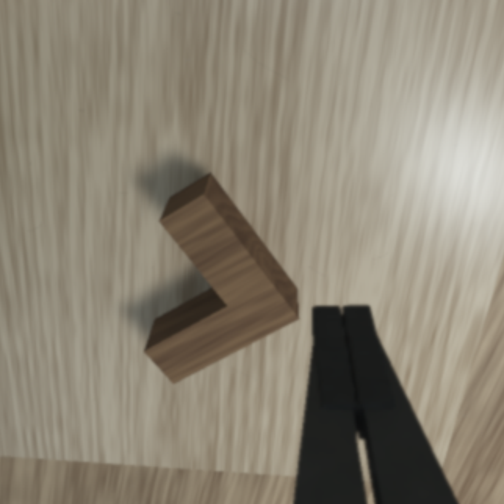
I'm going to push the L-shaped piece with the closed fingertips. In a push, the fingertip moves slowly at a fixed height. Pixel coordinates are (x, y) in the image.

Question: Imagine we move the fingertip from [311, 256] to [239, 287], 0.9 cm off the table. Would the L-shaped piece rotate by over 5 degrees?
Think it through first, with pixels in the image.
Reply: In the image, it goes mostly left.
The center of mass is at [221, 286]. Projected to the push's height, it's at [222, 282].
The push's line passes below the center of mass.
Pushing left, below the center of mass, turns it clockwise.
Answer: Yes
